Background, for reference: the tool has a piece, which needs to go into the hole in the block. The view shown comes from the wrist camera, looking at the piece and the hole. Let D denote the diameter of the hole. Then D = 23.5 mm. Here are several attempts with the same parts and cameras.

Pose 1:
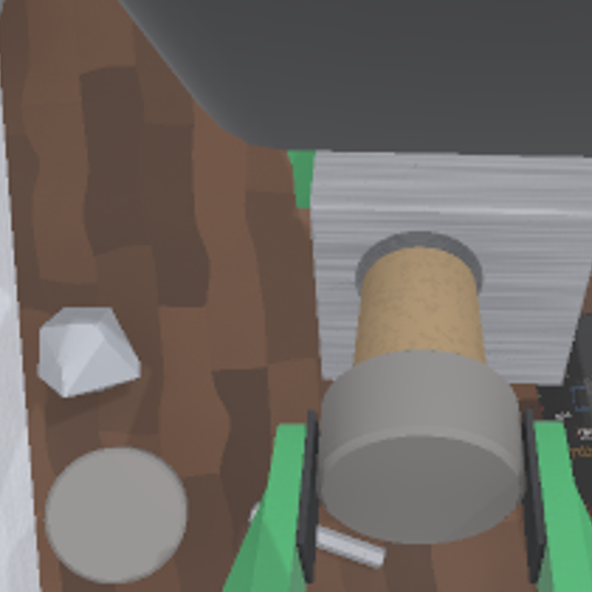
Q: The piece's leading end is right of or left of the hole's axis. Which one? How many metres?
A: 0.000 m
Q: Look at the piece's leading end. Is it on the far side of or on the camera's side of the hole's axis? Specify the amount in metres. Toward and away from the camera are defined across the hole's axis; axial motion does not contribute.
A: 0.000 m
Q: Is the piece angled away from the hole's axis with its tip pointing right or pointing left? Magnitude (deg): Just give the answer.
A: 0°
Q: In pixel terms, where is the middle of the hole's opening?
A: (418, 281)
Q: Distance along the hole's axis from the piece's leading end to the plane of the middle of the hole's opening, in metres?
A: 0.003 m

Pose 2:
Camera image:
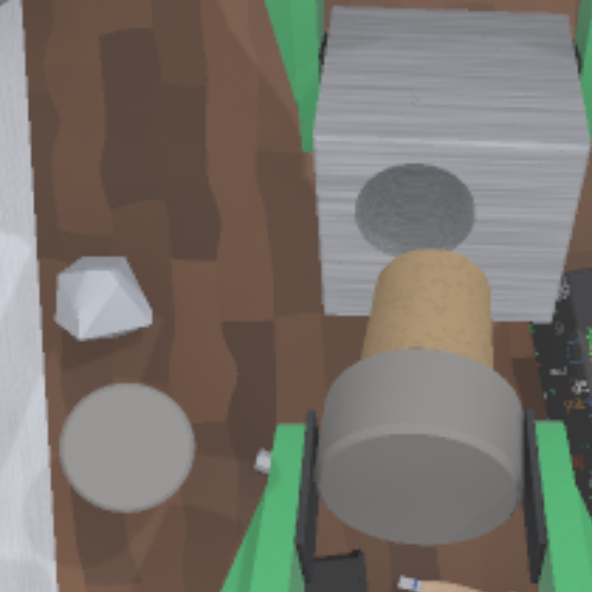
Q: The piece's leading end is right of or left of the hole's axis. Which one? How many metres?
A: 0.004 m right
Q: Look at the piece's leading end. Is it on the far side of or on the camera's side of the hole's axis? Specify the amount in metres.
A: 0.002 m to the far side
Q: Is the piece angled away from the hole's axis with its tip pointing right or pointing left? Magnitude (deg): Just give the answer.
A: 3° right
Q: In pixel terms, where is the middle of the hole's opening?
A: (415, 214)
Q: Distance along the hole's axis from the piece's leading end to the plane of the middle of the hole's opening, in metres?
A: 0.020 m

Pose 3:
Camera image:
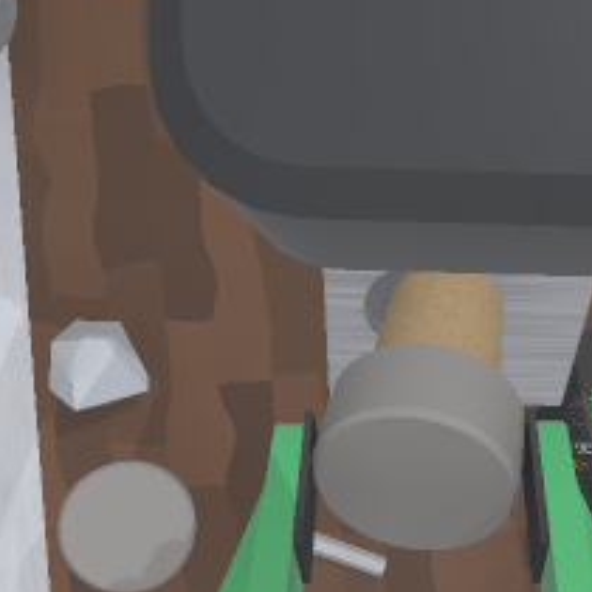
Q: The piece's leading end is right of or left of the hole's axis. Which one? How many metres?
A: 0.004 m right
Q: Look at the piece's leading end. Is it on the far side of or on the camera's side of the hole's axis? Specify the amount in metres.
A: 0.003 m to the camera's side
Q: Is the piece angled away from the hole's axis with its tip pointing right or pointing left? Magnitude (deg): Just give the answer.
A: 8° right
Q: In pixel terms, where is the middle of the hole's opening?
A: (425, 308)
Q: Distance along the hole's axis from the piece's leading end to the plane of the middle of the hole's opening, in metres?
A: 0.004 m

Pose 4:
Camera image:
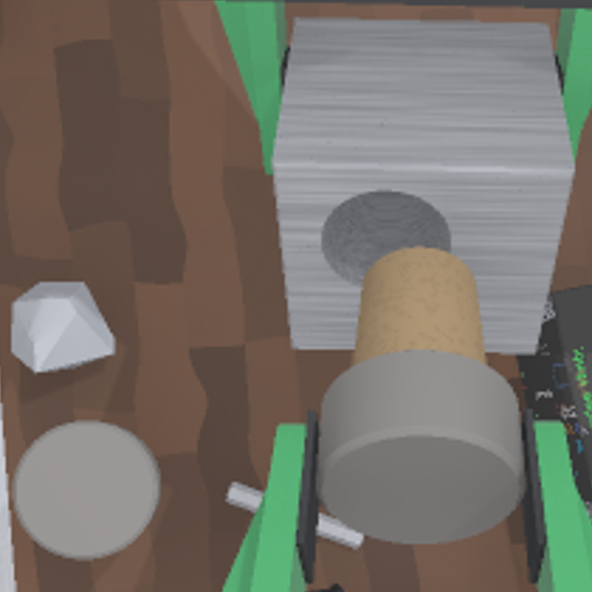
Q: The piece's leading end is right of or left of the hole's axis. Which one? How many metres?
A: 0.006 m right
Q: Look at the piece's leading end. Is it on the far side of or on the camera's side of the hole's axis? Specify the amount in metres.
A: 0.006 m to the far side
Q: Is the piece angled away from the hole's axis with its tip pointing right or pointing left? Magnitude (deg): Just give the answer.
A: 0°
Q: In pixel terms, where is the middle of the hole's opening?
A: (386, 243)
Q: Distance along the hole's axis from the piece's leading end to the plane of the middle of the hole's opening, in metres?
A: 0.006 m

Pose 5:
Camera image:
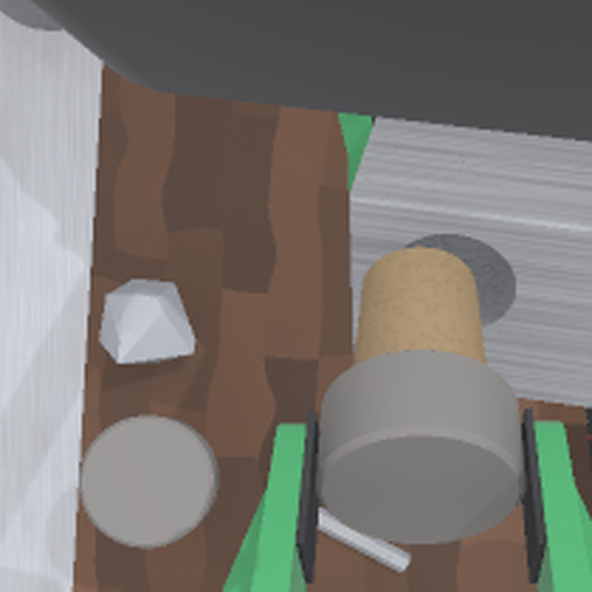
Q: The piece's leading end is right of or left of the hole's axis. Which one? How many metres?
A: 0.006 m left
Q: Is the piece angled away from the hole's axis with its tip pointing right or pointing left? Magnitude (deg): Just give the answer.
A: 9° left
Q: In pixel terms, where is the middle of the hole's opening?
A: (452, 284)
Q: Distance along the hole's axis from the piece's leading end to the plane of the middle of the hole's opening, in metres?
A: 0.003 m

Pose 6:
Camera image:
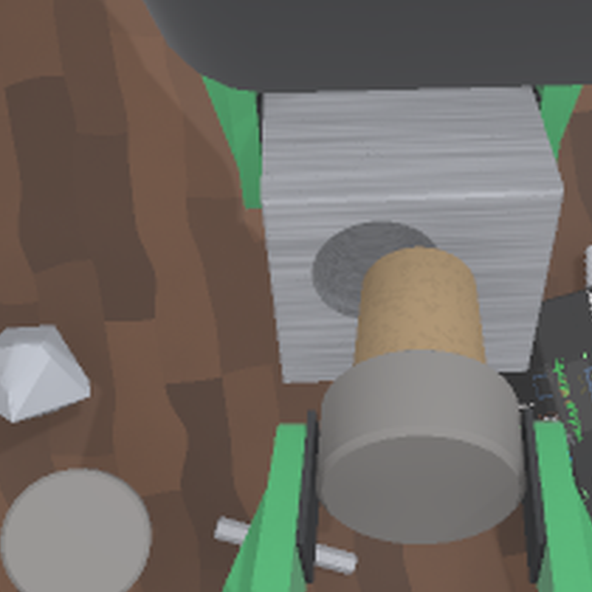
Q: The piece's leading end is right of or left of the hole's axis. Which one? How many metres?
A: 0.007 m right
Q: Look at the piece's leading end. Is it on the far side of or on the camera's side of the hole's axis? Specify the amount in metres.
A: 0.004 m to the far side
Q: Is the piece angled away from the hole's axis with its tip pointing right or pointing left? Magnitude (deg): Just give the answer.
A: 5° right
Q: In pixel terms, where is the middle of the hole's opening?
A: (377, 273)
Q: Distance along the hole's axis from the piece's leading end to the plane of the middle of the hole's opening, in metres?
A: 0.001 m

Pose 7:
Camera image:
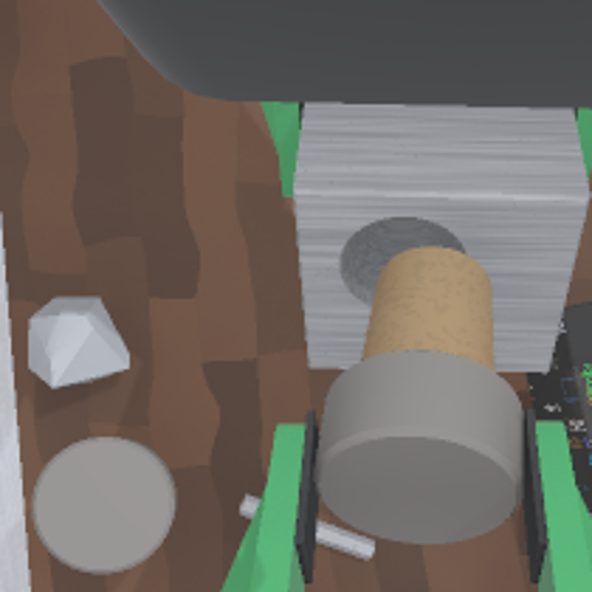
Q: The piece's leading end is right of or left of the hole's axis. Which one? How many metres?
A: 0.005 m right
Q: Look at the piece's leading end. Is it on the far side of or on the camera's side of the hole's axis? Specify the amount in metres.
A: 0.001 m to the far side
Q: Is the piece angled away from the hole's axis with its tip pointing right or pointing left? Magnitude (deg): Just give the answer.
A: 4° right
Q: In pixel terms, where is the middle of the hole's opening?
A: (403, 267)
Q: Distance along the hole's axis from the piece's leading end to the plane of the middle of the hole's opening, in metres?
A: 0.004 m

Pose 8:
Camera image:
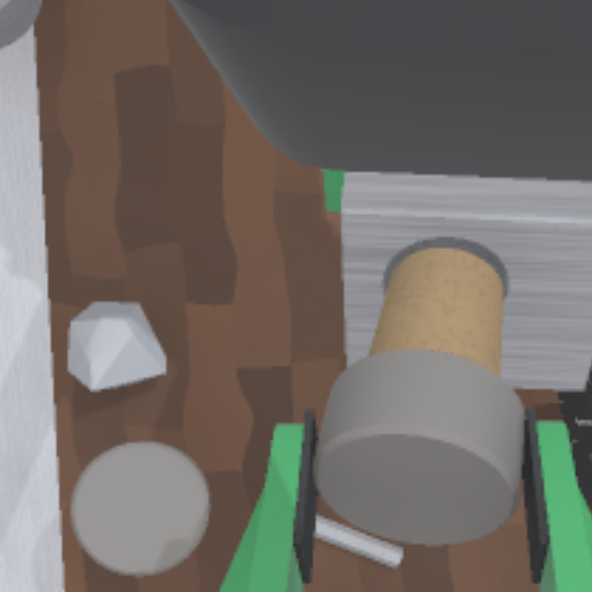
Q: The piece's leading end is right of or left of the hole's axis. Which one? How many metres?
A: 0.000 m
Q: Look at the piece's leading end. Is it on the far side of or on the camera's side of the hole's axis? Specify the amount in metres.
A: 0.002 m to the camera's side
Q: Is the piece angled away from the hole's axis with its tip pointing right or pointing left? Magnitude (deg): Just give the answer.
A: 6° right
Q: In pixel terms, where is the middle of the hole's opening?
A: (445, 285)
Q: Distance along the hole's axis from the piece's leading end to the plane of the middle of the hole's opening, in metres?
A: 0.004 m
